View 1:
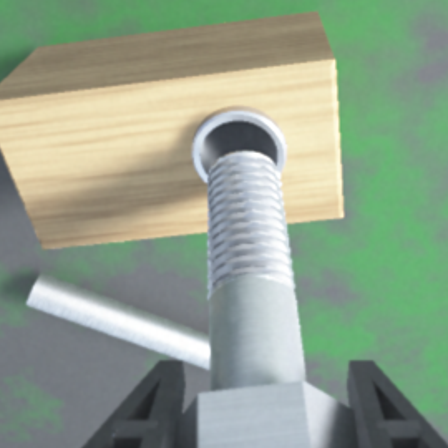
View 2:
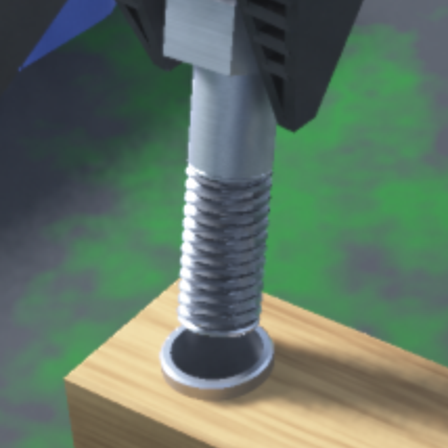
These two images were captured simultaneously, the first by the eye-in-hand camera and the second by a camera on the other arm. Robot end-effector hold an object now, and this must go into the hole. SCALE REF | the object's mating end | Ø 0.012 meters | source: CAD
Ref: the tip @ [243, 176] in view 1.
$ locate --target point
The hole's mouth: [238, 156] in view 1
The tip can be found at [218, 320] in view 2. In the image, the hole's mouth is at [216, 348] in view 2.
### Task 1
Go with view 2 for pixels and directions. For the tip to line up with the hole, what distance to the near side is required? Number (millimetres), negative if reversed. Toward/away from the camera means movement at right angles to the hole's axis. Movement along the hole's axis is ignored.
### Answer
+1.6
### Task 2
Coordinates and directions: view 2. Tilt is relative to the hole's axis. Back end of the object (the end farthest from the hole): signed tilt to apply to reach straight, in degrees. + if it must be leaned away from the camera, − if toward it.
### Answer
-13°
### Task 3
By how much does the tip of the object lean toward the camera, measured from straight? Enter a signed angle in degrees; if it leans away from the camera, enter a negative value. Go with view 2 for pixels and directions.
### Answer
13°
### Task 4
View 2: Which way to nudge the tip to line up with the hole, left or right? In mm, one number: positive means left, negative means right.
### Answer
+0.6
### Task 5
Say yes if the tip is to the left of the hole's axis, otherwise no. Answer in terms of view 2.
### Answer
No
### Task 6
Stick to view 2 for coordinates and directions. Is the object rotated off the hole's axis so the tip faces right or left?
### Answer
Left
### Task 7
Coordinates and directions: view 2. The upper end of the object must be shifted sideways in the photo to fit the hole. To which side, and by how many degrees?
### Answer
Left, 8°
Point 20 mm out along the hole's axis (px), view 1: [235, 225]
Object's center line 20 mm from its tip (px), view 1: [250, 277]
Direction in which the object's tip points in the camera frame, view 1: [-0.08, -0.75, 0.66]
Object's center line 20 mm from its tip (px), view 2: [228, 189]
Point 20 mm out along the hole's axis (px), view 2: [206, 236]
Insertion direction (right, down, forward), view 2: [-0.01, 0.82, 0.57]
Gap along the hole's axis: 3.9 mm
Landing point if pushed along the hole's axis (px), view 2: [220, 340]
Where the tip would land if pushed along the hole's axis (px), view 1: [243, 165]
